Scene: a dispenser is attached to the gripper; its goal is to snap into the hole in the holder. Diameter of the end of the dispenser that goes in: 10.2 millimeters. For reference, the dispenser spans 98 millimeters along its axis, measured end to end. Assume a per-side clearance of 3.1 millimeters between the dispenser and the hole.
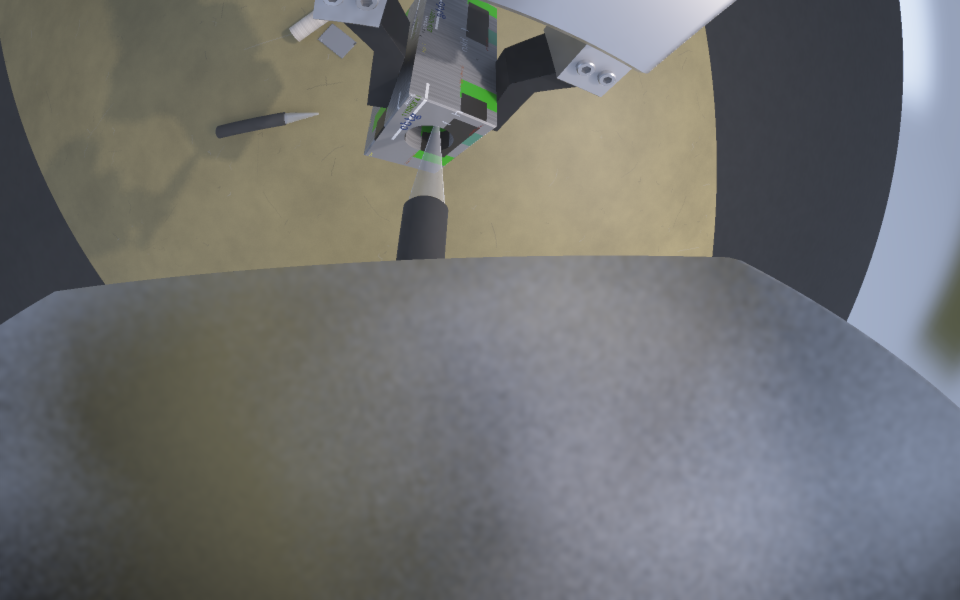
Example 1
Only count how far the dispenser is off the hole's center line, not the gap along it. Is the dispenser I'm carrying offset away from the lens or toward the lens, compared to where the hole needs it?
It's offset toward the lens.
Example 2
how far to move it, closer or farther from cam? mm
farther, 7.5 mm
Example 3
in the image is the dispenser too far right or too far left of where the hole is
too far right
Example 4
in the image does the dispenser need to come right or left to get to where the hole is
left
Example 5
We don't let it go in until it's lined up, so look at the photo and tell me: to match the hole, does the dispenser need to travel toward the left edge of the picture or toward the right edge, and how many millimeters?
Toward the left edge, 2.0 mm
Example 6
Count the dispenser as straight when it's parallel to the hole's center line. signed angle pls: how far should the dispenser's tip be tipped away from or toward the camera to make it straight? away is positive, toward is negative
-10.8°
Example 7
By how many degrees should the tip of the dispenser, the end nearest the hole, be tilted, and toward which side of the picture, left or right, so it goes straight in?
1.9° to the left
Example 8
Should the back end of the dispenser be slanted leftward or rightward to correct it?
It should be slanted rightward.
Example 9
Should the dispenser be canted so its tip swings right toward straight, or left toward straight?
Left
